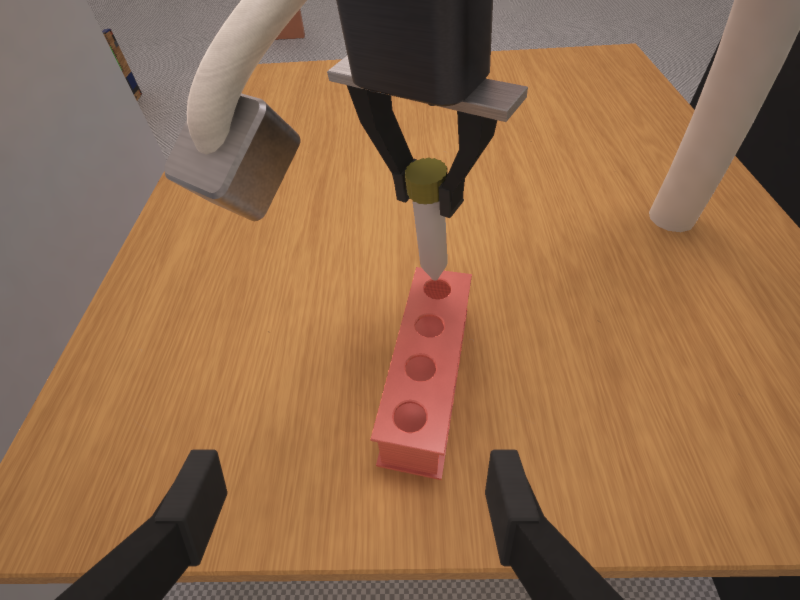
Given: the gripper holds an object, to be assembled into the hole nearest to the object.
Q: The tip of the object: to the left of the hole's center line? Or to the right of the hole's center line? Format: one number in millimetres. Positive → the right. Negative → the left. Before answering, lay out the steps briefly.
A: Lower end at (435, 278), hole at (437, 288)
Gap along the axis ≈ 8.4 mm
Pushed straight in, it lands at (434, 285)
Its miss has a component of 2.8 px to the left
Scale that way ≈ 1.28 px/mm
Offset = 2.8 / 1.28 = 2.2 mm
Answer: -2.2
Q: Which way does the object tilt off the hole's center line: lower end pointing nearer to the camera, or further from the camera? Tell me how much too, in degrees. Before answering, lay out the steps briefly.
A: If it were straight, the object would be seen about 43° from end-on
It's seen about 39° from end-on
Its rear end leans 43 - 39 = 4° nearer to the camera, so its lower end points further from the camera
Answer: 4 deg further
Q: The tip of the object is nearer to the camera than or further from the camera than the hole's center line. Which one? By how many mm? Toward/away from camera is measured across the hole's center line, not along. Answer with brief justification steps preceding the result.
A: Lower end at (435, 278), hole at (437, 288)
Gap along the axis ≈ 8.4 mm
Pushed straight in, it lands at (434, 285)
Its miss has a component of 3.1 px further from the camera
Scale that way ≈ 0.95 px/mm
Offset = 3.1 / 0.95 = 3.3 mm
Answer: 3.3 mm further
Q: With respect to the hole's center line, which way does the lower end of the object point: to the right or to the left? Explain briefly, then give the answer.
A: Lower end at (435, 278)
50 mm back along its center line: (431, 231)
If it were straight, that would be at (436, 228)
The difference has a component of 5.6 px to the left
At about 1.46 px/mm, that's 5.6 / 1.46 = 3.8 mm
Its rear end leans asin(3.8 / 50) = 4° that way, so its lower end points to the right
Answer: Right
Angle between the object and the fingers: 0 deg
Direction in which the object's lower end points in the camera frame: [0.13, 0.59, 0.80]
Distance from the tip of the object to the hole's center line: 3.9 mm
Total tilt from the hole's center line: 6 deg
